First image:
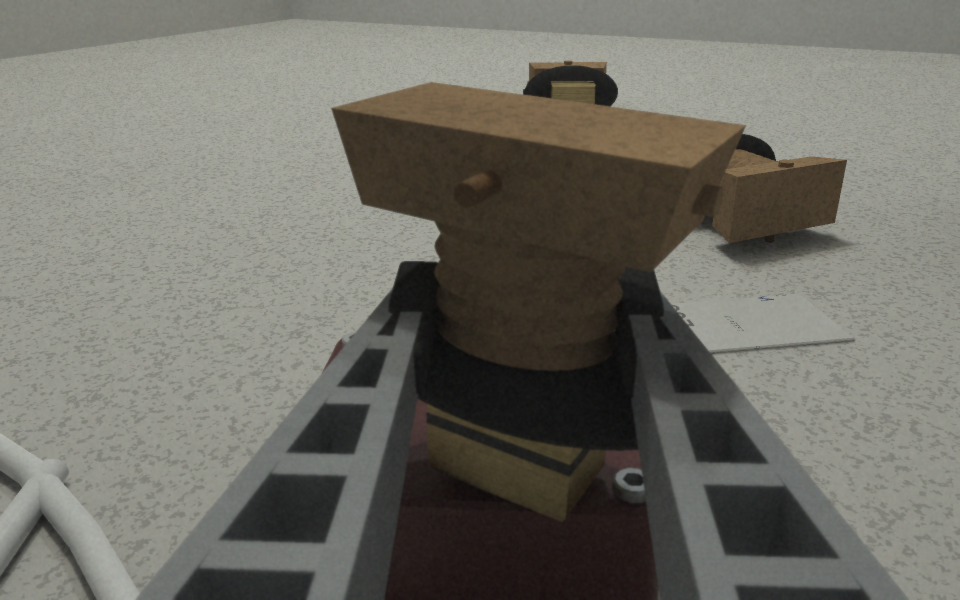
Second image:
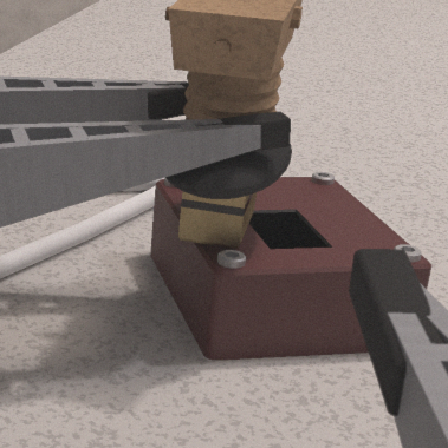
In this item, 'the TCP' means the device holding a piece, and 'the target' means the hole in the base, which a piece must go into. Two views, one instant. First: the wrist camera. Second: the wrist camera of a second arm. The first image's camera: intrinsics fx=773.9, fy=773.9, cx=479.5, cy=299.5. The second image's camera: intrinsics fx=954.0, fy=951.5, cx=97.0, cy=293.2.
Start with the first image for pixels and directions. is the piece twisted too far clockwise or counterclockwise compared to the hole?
clockwise
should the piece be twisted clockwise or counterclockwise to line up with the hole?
counterclockwise
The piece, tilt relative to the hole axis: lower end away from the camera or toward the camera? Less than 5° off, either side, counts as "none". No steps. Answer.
none
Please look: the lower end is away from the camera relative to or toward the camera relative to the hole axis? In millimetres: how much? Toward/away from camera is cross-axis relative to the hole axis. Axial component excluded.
toward, 19.2 mm
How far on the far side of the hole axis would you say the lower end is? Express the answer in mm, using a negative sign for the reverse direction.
-19.2
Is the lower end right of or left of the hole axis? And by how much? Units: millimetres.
right, 0.6 mm
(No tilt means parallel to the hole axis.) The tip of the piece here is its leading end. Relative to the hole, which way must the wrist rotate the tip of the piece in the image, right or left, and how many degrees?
Right, 2 degrees
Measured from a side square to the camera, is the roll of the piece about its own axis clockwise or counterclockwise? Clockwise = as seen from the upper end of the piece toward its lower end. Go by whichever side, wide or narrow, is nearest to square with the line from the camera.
clockwise
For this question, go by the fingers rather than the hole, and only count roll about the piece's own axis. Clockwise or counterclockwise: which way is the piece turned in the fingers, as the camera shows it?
clockwise
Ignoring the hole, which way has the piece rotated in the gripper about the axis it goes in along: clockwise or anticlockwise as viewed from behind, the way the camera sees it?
clockwise
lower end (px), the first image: [515, 469]
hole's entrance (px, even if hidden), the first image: [513, 414]
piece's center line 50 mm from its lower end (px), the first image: [531, 186]
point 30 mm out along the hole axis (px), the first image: [514, 271]
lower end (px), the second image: [217, 226]
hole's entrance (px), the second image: [283, 228]
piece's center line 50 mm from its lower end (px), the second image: [238, 36]
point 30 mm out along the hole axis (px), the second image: [298, 119]
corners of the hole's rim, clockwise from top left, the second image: [241, 211], [295, 210], [330, 246], [271, 248]
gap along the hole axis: 1.6 mm
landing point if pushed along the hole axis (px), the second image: [216, 231]
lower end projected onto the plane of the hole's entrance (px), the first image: [515, 477]
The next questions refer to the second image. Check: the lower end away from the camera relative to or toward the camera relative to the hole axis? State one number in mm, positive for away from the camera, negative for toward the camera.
-7.8
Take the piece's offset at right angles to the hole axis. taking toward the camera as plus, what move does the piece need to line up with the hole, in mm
-7.8 mm
